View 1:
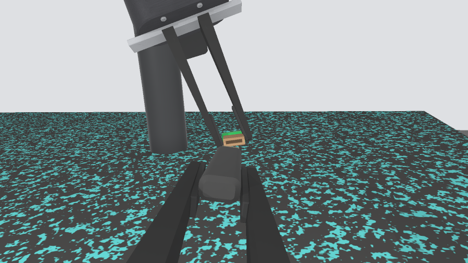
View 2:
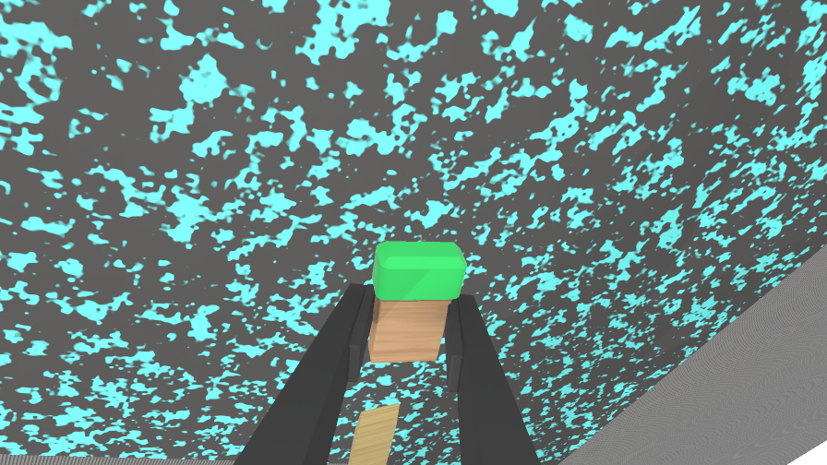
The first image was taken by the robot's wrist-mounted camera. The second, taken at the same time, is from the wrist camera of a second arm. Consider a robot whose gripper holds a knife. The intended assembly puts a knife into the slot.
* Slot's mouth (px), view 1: (234, 141)
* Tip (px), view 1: (230, 146)
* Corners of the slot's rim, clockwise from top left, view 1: (225, 141), (242, 139), (242, 142), (226, 144)
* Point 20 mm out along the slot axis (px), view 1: (234, 145)
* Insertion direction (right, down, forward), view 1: [-0.02, -0.10, 0.99]
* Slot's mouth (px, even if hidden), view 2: (402, 352)
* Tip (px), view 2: (380, 408)
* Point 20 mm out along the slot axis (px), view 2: (392, 401)
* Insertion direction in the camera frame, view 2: [0.15, -0.83, -0.54]
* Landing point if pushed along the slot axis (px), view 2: (390, 352)
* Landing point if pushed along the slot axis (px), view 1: (230, 142)

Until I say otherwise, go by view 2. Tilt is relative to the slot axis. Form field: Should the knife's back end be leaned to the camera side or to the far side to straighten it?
The back end should be leaned 3° to the far side.

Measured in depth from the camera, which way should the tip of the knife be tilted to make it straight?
Toward the camera

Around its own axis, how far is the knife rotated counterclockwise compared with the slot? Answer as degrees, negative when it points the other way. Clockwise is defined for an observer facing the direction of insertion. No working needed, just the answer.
-14

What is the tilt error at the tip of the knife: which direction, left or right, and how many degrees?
Right, 2°

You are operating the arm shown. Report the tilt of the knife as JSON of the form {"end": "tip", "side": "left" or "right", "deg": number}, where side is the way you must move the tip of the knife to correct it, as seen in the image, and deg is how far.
{"end": "tip", "side": "left", "deg": 2}

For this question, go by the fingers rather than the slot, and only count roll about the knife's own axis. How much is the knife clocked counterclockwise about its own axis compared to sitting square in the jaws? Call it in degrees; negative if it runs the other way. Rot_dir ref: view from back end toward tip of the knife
0

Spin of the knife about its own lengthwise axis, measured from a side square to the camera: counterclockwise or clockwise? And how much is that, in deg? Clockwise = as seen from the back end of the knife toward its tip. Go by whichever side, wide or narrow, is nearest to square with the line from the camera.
Clockwise, 33°

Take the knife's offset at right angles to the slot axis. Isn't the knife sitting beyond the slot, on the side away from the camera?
No

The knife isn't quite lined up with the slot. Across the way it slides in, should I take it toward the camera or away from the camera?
away

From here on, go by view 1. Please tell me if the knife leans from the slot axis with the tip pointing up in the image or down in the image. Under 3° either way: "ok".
ok

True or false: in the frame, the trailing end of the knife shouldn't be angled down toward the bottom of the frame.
False
